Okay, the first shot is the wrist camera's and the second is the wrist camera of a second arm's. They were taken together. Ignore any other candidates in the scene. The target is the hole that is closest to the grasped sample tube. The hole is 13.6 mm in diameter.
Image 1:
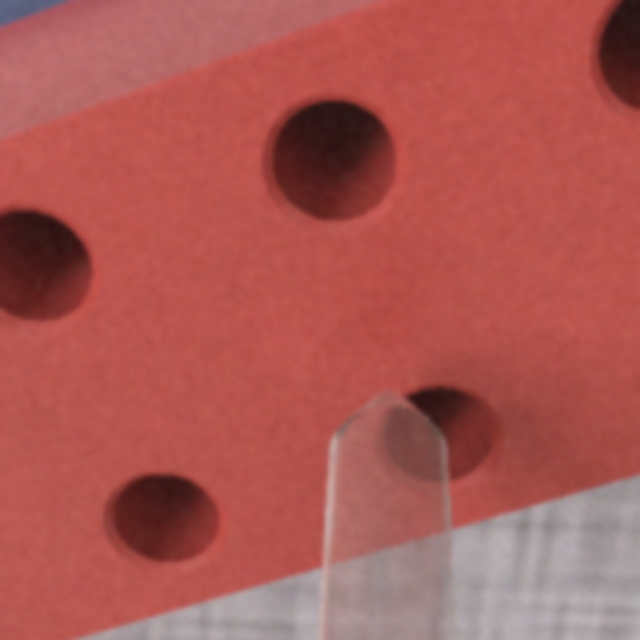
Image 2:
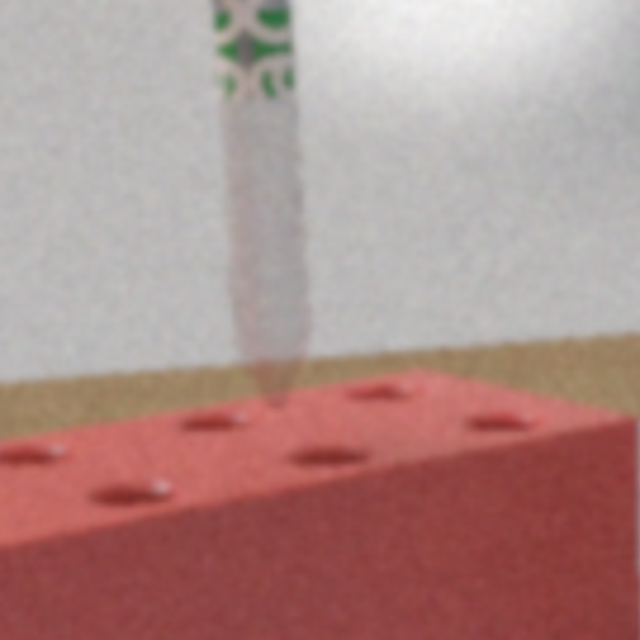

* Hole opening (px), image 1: [439, 440]
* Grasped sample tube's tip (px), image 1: [388, 402]
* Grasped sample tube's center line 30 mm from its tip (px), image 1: [388, 557]
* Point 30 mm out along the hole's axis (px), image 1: [449, 587]
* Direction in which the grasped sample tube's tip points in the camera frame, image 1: [0.00, -0.63, 0.77]
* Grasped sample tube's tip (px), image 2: [276, 406]
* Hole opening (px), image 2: [328, 455]
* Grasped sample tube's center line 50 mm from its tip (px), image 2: [258, 107]
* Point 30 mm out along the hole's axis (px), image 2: [320, 275]
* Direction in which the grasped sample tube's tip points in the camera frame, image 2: [0.06, 0.98, 0.20]
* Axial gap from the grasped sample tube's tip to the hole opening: 0.0072 m
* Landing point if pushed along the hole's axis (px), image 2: [278, 447]
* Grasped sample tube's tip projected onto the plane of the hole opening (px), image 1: [387, 371]
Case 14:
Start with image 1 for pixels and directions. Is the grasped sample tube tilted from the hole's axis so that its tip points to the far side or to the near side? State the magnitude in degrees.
Near side, 1 deg
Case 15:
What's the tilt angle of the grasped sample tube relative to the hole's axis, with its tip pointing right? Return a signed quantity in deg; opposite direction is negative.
1
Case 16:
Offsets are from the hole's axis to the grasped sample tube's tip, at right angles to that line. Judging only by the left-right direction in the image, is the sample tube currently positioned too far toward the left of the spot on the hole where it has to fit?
Yes
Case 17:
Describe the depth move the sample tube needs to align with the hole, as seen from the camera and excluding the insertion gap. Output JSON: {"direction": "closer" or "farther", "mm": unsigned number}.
{"direction": "farther", "mm": 9.8}
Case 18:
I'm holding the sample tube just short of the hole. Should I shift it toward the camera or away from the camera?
I should shift it away from the camera.
